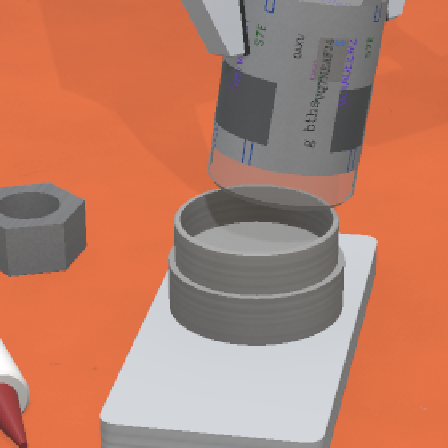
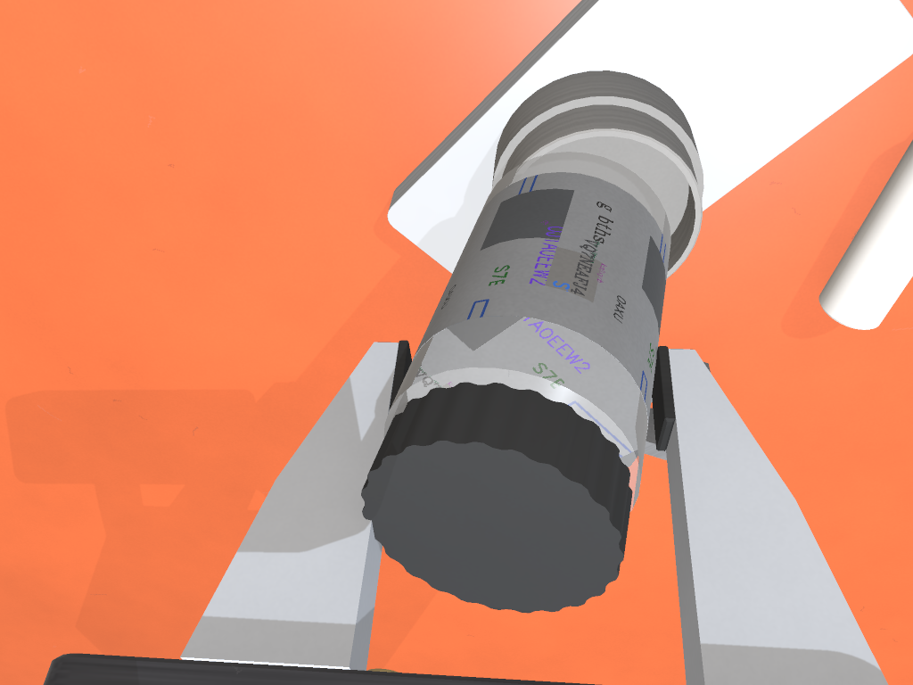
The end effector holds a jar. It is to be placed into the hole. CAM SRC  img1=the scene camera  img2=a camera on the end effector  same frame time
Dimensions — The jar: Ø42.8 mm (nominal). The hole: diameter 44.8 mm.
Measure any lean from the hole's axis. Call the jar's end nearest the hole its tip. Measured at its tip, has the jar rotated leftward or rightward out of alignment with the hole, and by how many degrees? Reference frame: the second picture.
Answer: Rightward, 10°

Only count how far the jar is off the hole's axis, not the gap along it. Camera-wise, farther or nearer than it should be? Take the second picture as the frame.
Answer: Nearer

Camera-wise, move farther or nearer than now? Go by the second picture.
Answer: Farther

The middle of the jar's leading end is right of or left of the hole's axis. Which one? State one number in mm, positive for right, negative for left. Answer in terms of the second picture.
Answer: -5.6
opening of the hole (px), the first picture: (256, 218)
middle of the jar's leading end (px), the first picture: (279, 187)
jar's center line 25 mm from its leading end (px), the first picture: (293, 103)
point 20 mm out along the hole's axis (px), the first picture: (256, 154)
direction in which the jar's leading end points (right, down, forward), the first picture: [-0.14, 0.88, 0.46]
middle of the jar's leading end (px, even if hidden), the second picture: (574, 234)
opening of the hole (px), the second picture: (598, 224)
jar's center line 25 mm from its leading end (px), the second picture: (555, 299)
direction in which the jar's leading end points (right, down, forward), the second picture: [0.26, -0.64, 0.72]
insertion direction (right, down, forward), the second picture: [0.08, -0.65, 0.75]
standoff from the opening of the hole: 9.3 mm
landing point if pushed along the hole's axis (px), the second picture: (573, 212)
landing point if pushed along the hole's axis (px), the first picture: (279, 216)

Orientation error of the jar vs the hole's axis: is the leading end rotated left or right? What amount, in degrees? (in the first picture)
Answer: 8 degrees left

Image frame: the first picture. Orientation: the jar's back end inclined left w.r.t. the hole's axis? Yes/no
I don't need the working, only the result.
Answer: no
